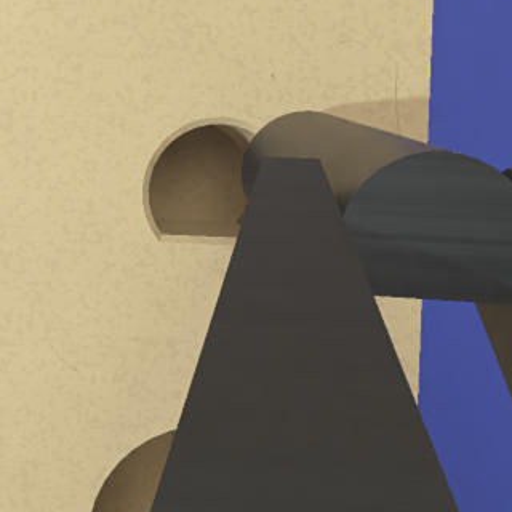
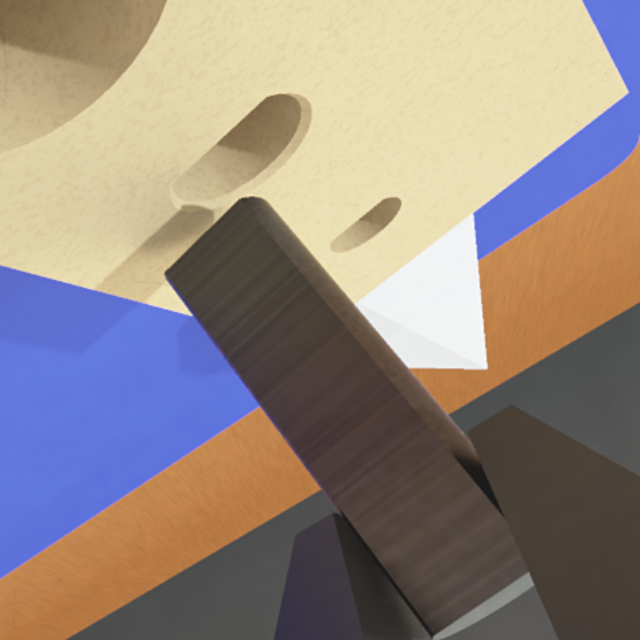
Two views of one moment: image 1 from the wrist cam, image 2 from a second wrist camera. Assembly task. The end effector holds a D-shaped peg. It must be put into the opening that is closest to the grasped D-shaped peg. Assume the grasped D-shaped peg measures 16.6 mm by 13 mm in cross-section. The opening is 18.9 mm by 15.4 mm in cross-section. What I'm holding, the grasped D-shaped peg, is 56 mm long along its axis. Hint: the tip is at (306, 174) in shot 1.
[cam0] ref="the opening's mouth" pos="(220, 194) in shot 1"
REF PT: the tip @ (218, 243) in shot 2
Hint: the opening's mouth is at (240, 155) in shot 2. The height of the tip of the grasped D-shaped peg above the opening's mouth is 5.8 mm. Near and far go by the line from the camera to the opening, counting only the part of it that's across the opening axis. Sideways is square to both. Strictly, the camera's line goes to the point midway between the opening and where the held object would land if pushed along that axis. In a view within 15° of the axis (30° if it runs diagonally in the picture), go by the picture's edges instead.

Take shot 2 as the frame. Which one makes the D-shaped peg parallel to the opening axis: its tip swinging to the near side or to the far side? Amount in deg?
Near side, 3.8°

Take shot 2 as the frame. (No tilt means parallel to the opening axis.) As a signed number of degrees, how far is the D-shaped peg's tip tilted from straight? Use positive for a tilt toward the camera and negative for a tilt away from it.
-3.8°

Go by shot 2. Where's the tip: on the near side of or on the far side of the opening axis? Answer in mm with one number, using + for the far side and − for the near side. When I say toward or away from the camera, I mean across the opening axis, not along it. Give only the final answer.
5.6

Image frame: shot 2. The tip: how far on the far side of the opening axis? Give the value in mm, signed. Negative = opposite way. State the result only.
5.6

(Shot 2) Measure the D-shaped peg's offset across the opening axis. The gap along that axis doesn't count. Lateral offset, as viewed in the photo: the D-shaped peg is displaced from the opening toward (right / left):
Left

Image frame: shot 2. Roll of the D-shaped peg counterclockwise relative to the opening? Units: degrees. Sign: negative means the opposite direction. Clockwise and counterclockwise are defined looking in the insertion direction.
-0.5

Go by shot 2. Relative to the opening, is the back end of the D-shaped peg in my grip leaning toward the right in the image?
Yes

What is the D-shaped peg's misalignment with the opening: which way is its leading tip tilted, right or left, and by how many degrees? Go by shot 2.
Left, 3.0 degrees
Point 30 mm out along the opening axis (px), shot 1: (275, 214)
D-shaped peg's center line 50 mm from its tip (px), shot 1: (417, 235)
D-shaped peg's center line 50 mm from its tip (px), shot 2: (462, 553)
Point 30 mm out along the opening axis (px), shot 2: (375, 337)
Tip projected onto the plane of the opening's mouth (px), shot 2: (196, 212)
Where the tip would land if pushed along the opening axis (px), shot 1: (295, 171)

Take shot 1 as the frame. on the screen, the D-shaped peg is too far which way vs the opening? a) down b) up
b

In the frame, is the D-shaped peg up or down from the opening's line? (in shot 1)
It's up from the line in the frame.

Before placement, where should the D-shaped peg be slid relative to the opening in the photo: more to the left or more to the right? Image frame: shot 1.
It should be slid more to the left.

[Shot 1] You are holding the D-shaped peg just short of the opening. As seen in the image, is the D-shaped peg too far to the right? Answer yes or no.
Yes

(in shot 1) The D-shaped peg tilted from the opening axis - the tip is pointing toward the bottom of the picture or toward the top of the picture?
Up
